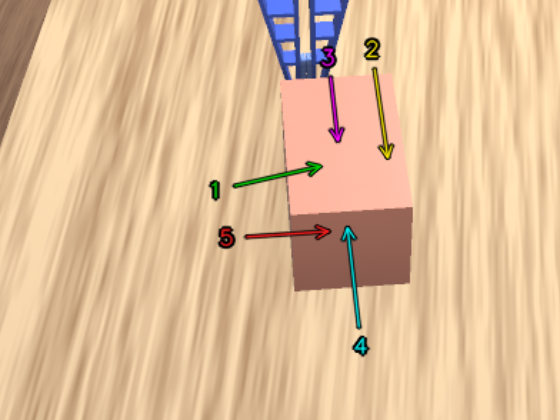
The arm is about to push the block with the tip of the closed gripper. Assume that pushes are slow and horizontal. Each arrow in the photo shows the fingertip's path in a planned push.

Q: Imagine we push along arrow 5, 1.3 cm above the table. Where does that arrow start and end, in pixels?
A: From (246, 236) to (328, 231)

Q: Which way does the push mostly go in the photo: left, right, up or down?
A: right

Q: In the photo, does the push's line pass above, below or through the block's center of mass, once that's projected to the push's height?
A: Below it

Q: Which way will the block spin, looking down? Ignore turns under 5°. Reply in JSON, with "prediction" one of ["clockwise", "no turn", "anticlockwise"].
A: {"prediction": "anticlockwise"}
